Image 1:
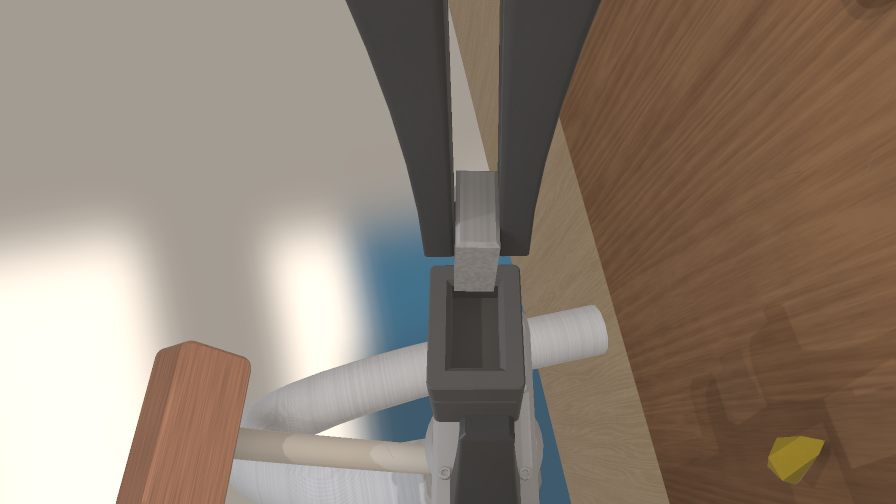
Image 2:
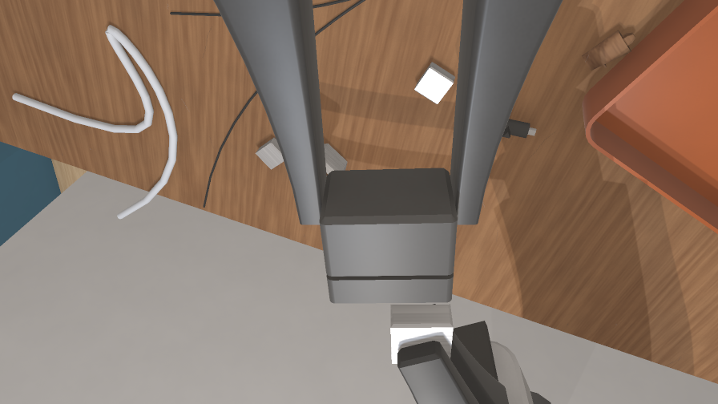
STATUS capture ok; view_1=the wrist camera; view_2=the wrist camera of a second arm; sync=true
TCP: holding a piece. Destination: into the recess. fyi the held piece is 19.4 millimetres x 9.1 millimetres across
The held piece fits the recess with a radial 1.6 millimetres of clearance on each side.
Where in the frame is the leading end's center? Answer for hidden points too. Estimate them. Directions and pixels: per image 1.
(473, 256)
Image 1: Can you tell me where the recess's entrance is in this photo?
(475, 323)
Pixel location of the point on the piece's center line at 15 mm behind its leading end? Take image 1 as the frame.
(476, 222)
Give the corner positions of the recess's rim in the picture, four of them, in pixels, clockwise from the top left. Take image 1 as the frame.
(451, 283), (498, 283), (500, 365), (450, 366)
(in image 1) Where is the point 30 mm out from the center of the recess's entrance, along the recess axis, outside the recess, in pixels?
(474, 265)
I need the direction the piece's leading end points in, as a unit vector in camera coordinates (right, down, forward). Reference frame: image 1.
[-0.01, 0.51, 0.86]
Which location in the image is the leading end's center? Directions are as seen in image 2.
(421, 314)
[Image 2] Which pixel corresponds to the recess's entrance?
(390, 273)
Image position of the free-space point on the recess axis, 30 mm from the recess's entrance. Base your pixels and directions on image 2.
(392, 338)
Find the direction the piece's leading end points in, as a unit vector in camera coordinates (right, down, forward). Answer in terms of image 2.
[-0.05, -0.78, -0.63]
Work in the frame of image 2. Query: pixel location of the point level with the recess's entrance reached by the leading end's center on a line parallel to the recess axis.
(421, 273)
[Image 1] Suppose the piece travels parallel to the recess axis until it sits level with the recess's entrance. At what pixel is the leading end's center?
(473, 290)
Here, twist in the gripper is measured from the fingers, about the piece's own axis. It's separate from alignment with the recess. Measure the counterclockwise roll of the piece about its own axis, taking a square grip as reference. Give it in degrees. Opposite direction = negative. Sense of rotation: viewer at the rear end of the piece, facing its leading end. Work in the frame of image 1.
0
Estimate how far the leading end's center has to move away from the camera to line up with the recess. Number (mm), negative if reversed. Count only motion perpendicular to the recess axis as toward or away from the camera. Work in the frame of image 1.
-9.4
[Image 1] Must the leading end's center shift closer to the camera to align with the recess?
yes
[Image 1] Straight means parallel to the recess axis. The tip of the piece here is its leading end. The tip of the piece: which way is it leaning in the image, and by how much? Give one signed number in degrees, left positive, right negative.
3°
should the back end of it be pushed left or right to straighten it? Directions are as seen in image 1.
left
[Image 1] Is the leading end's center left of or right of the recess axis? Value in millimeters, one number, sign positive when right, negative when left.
-0.2
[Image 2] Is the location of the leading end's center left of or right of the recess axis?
right
